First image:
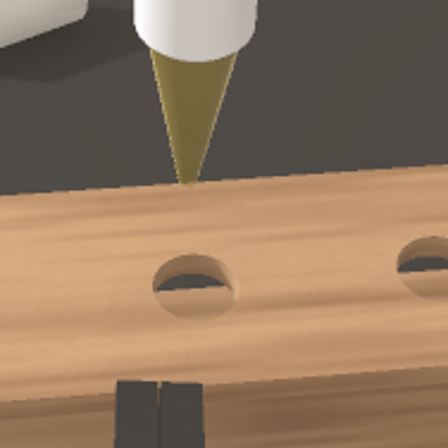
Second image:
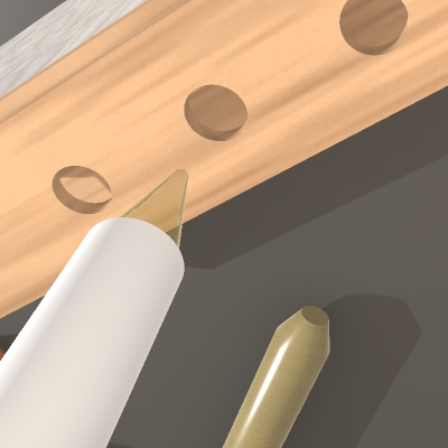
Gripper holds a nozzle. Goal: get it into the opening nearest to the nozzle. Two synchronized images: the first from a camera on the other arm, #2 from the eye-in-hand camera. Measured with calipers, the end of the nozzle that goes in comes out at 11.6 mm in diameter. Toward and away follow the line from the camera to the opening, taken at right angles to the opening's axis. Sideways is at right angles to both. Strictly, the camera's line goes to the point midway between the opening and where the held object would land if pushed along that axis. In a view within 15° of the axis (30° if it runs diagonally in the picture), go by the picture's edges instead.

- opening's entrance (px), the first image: (195, 287)
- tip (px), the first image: (187, 180)
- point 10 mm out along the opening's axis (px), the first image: (200, 237)
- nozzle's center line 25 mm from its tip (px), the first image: (195, 15)
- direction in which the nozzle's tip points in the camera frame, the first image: [-0.02, 0.56, 0.82]
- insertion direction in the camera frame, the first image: [-0.04, 0.50, 0.87]
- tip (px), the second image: (181, 174)
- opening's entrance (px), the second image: (215, 113)
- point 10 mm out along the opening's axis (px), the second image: (205, 140)
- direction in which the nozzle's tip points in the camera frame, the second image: [0.08, -0.54, 0.84]
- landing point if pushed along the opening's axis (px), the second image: (204, 116)
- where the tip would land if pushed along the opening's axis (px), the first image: (179, 284)
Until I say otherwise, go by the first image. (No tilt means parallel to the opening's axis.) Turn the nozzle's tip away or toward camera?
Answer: away
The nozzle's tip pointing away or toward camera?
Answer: toward
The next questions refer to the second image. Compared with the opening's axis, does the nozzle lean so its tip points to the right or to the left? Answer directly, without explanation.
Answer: right
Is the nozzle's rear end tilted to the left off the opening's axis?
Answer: yes
